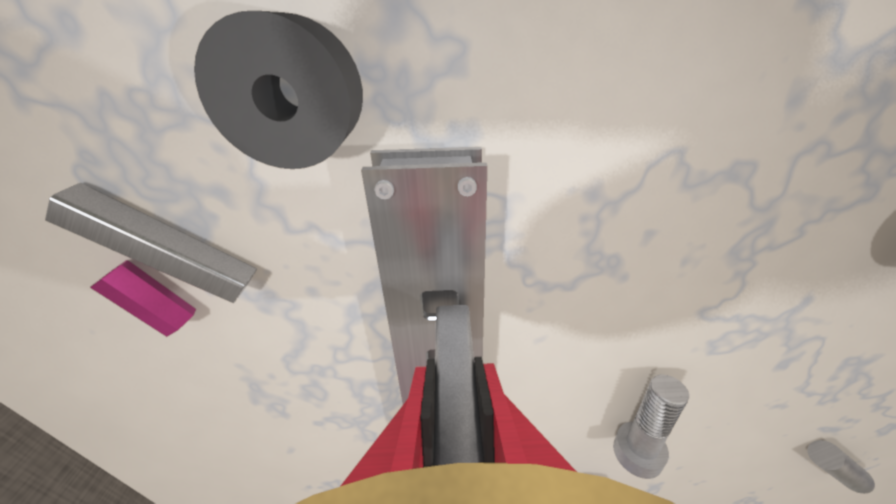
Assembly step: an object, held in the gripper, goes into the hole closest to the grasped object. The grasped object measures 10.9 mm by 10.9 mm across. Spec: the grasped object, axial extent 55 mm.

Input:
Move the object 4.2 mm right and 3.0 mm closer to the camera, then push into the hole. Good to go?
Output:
No. That move goes the wrong way. Shift the object 4.2 mm left and 3.0 mm closer to the camera. Then push it straight in.
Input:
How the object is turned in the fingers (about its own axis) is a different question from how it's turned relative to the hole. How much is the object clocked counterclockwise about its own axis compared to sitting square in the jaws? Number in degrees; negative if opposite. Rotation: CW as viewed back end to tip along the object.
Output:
0.0
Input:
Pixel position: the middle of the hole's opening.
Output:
[439, 305]
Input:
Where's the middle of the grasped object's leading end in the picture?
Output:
[452, 316]
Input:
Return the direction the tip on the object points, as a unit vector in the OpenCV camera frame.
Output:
[-0.04, -0.54, 0.84]
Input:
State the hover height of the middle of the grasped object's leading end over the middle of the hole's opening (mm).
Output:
2.8
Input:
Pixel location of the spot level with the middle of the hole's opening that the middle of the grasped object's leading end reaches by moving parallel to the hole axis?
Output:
[452, 311]
